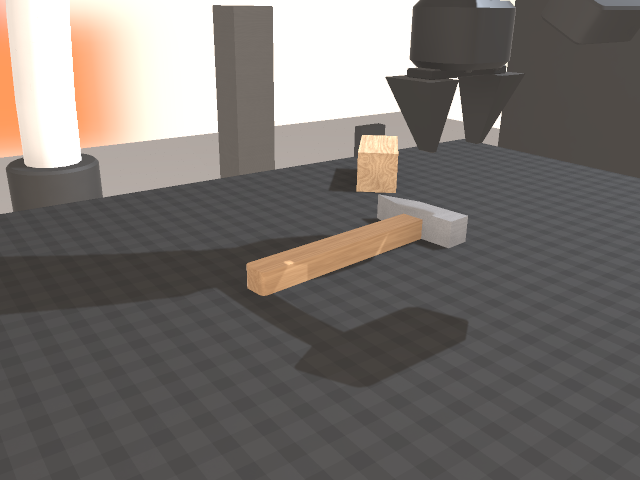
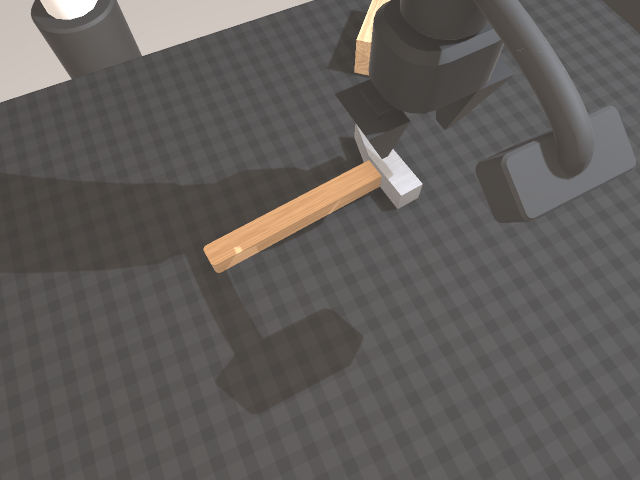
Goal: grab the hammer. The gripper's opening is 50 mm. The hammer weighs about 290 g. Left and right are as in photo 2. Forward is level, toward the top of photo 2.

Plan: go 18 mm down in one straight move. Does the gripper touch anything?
No
